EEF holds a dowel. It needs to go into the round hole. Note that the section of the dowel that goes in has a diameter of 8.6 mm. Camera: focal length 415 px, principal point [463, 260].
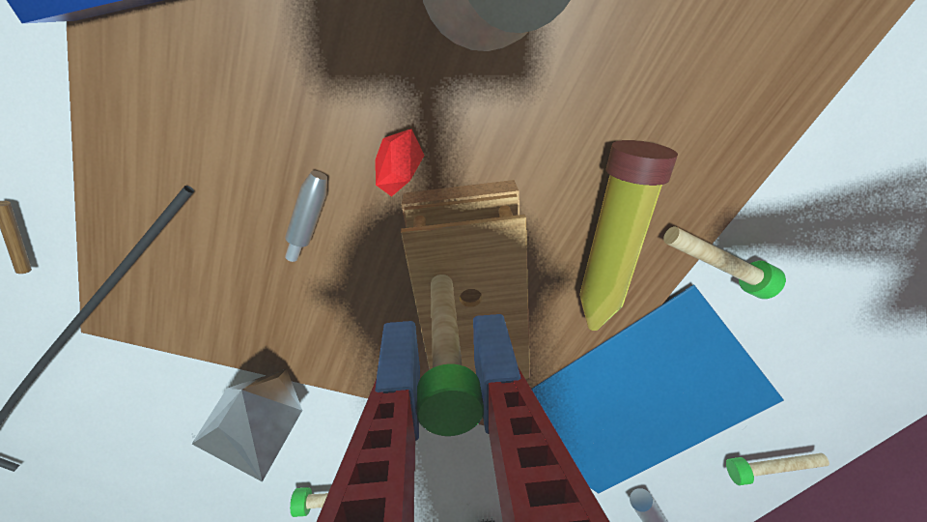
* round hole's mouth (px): [470, 298]
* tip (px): [441, 284]
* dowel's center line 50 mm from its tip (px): [448, 375]
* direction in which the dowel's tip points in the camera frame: [-0.08, -0.47, 0.88]
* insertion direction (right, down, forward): [-0.06, -0.53, 0.85]
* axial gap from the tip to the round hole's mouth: 2.1 mm
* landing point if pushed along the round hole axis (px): [441, 281]
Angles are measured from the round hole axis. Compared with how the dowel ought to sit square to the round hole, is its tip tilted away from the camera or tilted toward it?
Away from the camera
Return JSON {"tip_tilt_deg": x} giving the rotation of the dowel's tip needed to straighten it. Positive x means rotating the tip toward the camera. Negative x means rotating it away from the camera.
{"tip_tilt_deg": 4}
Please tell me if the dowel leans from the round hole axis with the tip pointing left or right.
left
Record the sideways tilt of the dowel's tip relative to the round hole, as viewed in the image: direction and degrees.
Left, 2°
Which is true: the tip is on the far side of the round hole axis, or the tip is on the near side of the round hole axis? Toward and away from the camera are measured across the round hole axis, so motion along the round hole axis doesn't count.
near side
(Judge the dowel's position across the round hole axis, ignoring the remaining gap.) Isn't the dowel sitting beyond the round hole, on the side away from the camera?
No
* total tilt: 4°
